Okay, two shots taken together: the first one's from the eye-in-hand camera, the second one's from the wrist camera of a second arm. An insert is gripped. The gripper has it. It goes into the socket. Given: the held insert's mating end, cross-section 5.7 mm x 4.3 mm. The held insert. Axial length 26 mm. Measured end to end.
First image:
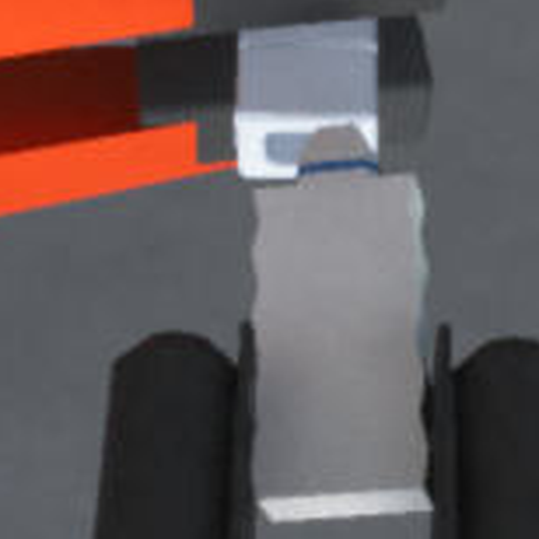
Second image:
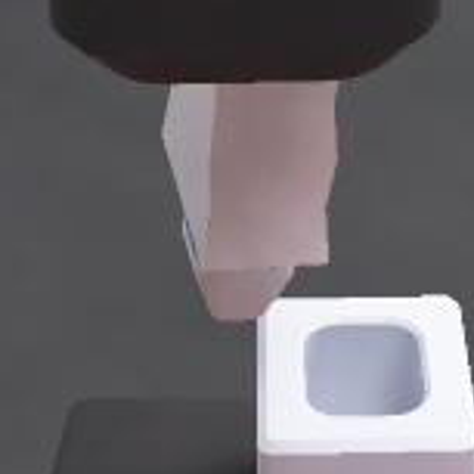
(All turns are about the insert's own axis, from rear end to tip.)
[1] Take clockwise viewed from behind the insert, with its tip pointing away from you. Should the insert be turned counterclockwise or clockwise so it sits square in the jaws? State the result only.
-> clockwise
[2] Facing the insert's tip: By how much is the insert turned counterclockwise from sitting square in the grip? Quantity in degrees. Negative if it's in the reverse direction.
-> -10
